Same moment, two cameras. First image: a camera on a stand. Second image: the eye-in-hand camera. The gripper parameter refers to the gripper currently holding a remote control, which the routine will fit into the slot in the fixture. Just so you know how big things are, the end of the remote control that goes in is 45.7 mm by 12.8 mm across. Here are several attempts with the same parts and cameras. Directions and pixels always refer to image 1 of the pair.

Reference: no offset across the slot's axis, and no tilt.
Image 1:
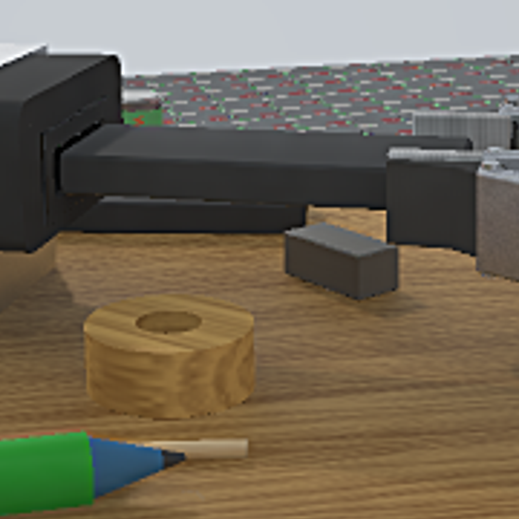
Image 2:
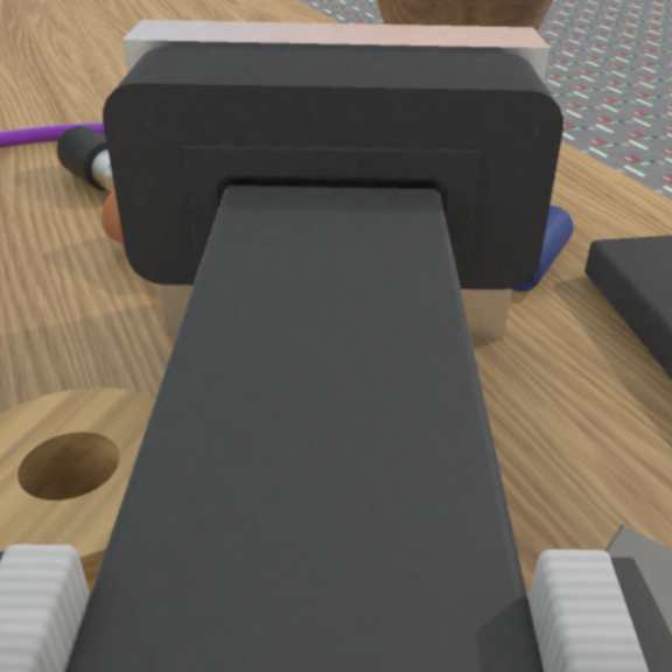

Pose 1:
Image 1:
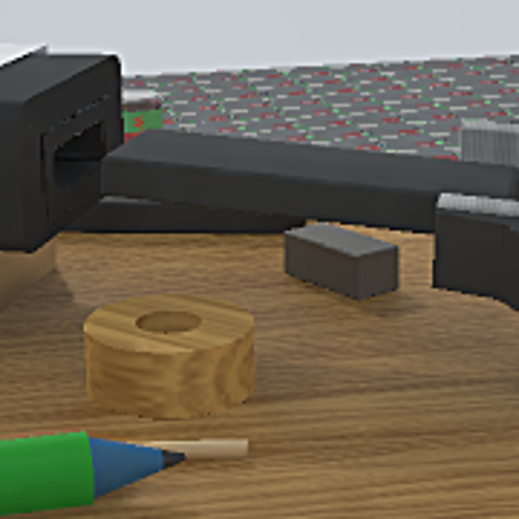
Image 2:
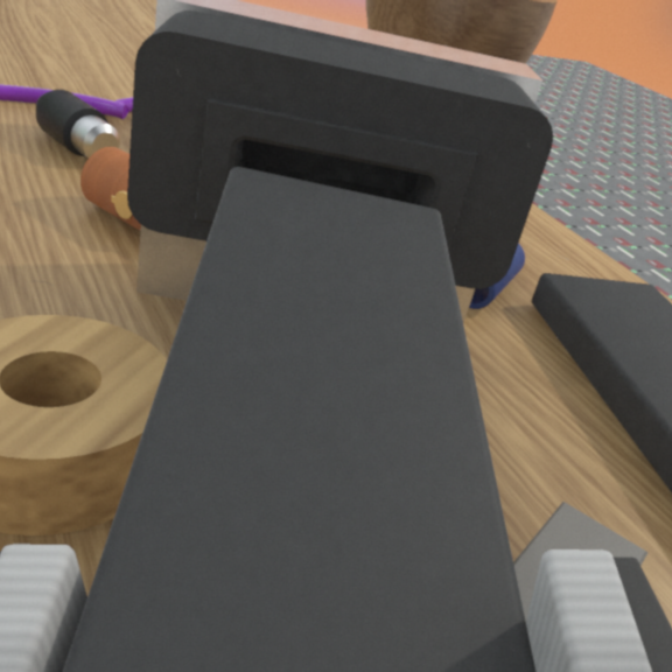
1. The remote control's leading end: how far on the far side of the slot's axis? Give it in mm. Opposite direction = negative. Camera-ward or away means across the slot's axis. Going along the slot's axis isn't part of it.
0.0
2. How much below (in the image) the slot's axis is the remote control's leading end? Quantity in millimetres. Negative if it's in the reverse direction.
0.3
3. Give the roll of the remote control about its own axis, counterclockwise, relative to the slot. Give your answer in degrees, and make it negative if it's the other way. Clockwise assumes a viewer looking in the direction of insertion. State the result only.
-1
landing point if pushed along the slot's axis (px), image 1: (81, 158)

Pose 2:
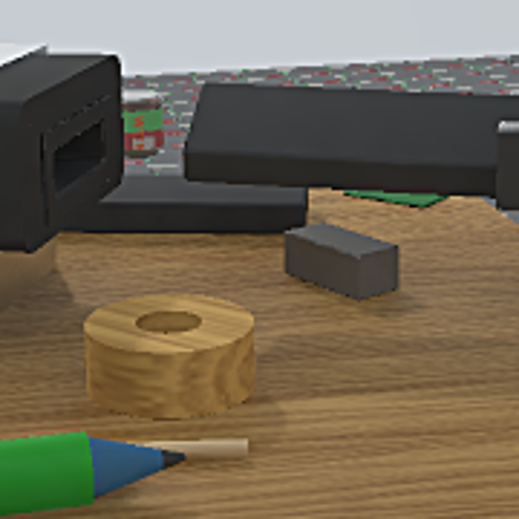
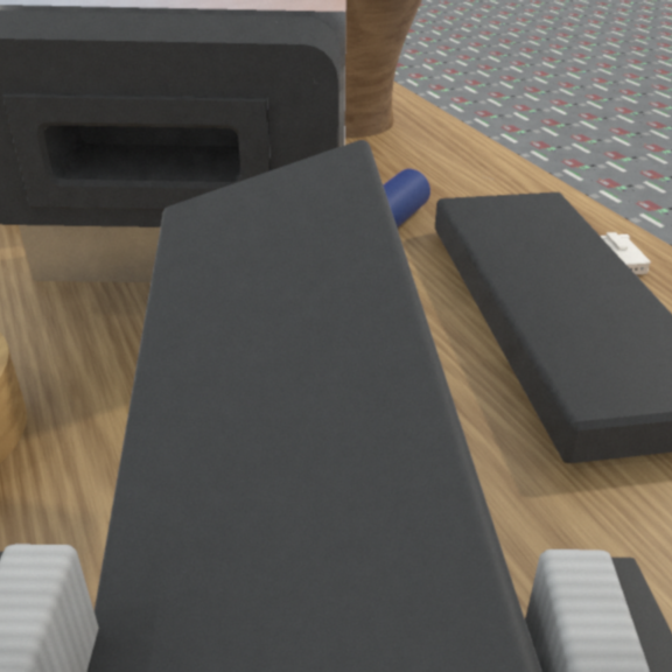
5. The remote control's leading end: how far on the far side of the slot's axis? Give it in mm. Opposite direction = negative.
32.6
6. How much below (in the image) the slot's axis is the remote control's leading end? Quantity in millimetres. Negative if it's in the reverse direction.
-10.3
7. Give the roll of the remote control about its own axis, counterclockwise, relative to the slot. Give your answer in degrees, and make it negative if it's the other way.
19
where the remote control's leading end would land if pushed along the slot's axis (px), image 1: (115, 127)

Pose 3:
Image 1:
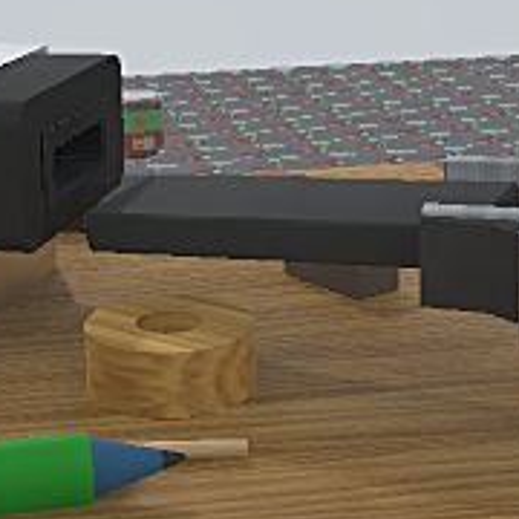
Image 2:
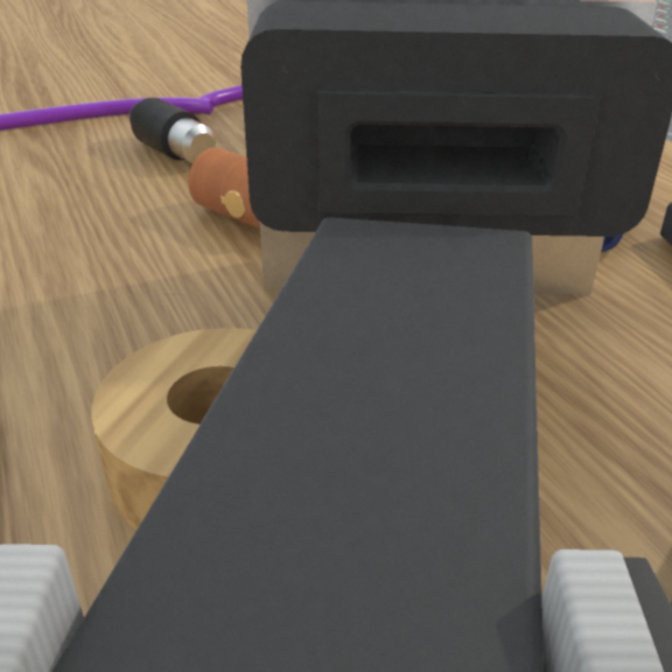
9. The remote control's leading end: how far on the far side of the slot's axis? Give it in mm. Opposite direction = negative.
-2.4
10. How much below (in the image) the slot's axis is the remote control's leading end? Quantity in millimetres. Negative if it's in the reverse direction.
16.5
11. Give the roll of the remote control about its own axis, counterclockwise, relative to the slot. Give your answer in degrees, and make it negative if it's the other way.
1
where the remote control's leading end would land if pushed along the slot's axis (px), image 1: (76, 208)

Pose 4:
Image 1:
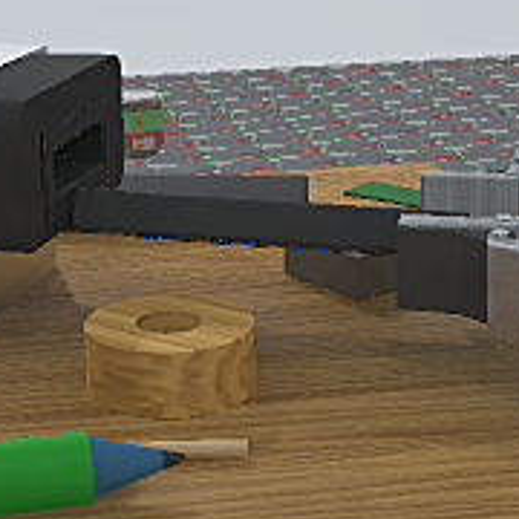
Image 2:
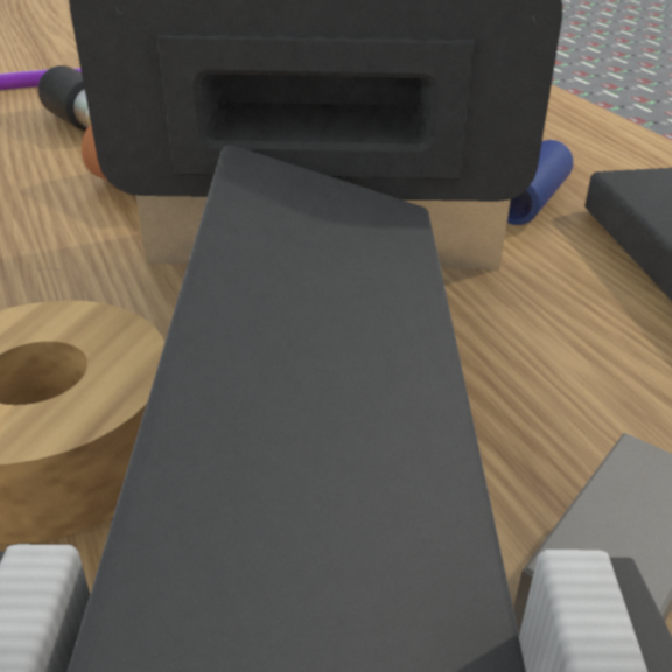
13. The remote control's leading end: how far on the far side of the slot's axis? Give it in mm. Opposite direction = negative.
5.7
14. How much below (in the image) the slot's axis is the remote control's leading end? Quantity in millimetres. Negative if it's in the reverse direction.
17.4
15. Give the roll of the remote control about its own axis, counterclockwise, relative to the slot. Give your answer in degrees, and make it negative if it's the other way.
-19
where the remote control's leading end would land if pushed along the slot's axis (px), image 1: (84, 211)
